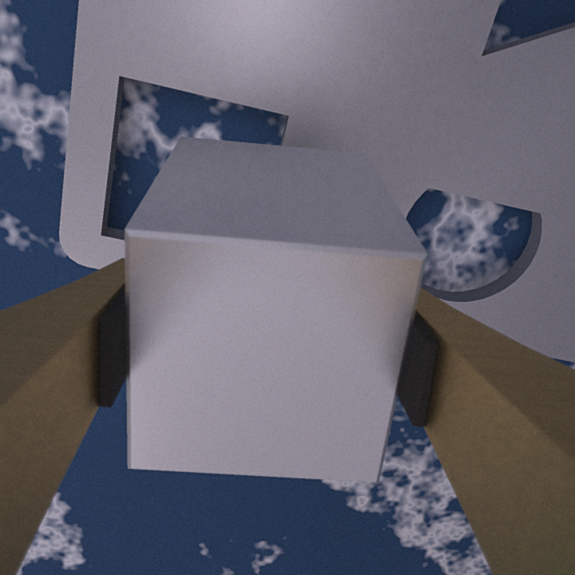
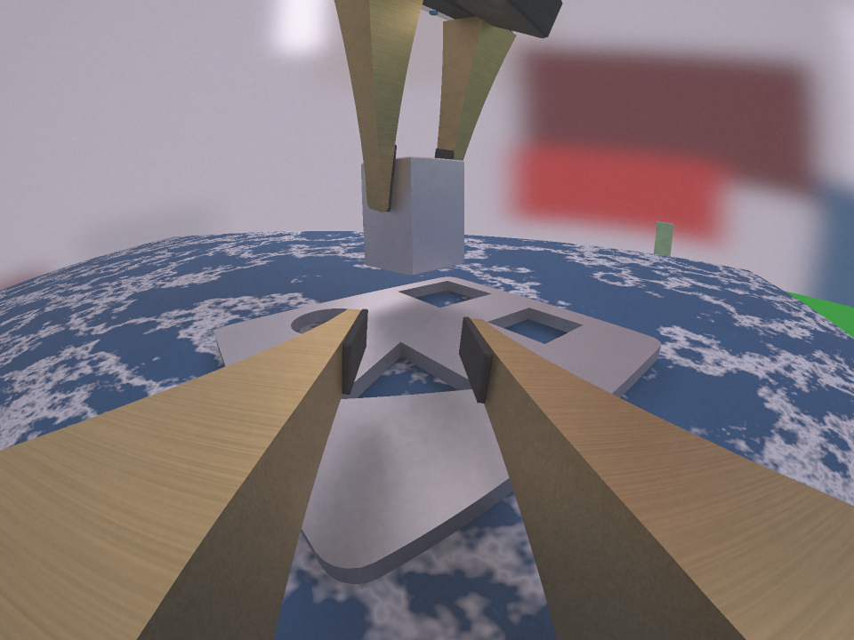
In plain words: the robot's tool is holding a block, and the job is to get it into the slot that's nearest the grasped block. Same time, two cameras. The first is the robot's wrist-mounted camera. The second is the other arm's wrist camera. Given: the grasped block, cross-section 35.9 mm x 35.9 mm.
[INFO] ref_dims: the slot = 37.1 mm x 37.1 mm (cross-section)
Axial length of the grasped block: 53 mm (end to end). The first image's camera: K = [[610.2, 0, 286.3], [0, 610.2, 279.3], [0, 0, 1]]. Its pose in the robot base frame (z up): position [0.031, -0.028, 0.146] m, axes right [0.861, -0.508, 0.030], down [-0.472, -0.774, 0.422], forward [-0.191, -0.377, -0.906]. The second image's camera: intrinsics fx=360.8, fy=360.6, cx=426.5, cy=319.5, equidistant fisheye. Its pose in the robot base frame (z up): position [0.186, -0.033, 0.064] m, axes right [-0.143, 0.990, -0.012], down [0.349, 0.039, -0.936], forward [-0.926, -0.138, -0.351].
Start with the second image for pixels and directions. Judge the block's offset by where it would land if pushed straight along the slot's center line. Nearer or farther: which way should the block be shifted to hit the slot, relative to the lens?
Farther
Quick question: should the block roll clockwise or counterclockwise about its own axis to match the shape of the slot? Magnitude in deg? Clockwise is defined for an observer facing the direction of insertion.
8° clockwise
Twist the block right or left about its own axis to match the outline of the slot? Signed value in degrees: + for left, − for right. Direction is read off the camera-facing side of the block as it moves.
+8
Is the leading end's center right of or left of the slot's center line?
Left
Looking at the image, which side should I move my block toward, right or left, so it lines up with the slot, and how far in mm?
Right, 16 mm
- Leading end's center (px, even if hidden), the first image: (266, 230)
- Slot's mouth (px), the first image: (191, 177)
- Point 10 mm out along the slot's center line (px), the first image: (186, 190)
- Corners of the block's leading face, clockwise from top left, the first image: (184, 139), (361, 155), (337, 310), (179, 298)
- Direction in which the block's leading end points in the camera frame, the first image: [-0.03, -0.42, 0.91]
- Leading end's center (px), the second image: (414, 264)
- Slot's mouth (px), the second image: (444, 292)
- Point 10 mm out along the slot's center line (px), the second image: (444, 274)
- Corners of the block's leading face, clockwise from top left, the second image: (366, 265), (415, 255), (462, 264), (413, 275)
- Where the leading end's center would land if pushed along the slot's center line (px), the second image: (415, 297)
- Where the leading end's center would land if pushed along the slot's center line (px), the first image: (266, 204)
